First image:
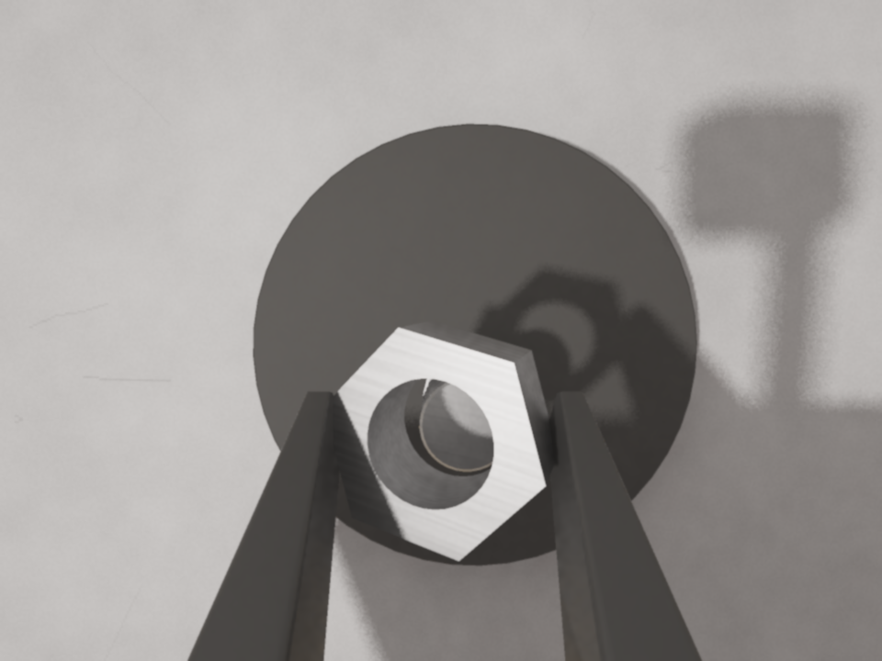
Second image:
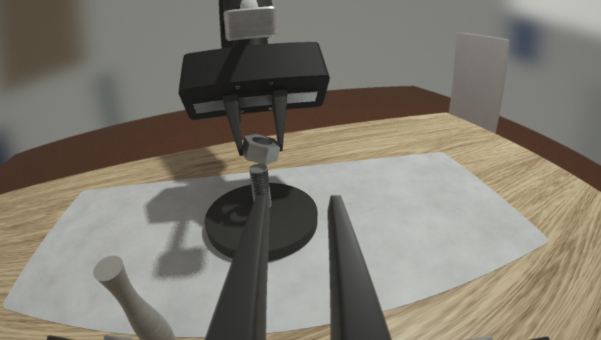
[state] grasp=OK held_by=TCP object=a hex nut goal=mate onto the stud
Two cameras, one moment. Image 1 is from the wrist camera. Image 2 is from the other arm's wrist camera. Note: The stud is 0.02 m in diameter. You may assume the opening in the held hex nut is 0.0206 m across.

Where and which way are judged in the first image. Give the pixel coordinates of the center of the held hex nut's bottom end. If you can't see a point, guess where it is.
[458, 420]
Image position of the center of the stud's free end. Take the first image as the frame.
[467, 425]
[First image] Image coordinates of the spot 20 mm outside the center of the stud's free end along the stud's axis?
[471, 450]
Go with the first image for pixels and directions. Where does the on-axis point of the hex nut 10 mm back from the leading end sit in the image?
[441, 433]
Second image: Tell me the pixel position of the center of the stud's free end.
[258, 167]
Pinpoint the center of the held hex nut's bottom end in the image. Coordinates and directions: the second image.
[259, 156]
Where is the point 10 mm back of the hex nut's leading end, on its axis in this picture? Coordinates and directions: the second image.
[260, 147]
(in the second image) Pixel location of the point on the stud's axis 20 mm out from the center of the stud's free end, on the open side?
[256, 149]
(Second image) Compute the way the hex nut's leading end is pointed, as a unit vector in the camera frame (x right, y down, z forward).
[-0.24, 0.89, 0.39]
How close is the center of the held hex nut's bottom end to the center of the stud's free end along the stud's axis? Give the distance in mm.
14.1 mm
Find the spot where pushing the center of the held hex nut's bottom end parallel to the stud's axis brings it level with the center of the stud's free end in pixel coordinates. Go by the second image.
[260, 169]
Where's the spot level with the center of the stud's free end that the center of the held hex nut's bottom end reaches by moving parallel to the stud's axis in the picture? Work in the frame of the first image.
[456, 405]
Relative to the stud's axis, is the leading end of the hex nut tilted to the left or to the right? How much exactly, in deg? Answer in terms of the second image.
17 degrees left
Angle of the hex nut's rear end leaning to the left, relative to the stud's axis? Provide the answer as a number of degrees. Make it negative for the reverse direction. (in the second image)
-17
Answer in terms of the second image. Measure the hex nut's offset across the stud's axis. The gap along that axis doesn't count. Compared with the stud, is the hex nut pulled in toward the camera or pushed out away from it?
Pulled in
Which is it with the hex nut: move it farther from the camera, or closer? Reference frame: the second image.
Move it farther from the camera, 4.0 mm.
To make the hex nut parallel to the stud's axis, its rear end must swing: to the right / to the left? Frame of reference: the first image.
Right
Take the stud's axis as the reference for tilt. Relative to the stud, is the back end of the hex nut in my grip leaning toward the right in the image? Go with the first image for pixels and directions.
No
